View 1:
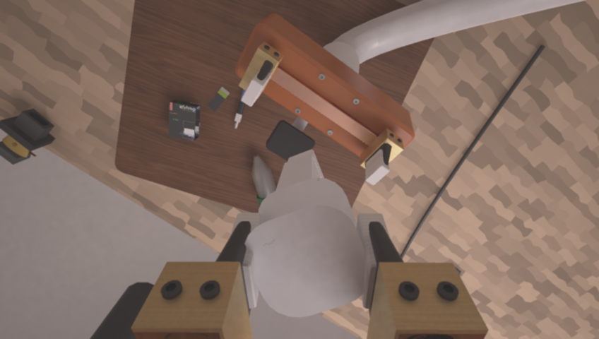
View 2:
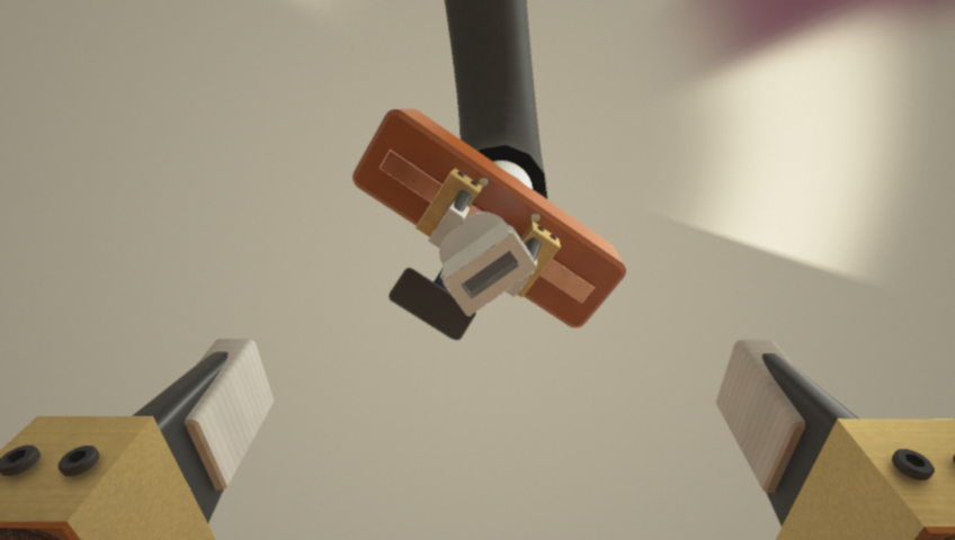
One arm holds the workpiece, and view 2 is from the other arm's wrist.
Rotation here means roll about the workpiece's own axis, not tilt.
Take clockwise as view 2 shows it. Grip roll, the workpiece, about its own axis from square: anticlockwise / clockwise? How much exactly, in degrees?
Clockwise, 21 degrees
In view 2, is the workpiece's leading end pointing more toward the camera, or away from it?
Toward
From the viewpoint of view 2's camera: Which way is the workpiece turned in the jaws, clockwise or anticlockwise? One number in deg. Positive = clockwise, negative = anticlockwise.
21
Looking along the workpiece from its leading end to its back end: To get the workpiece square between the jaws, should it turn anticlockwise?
Yes
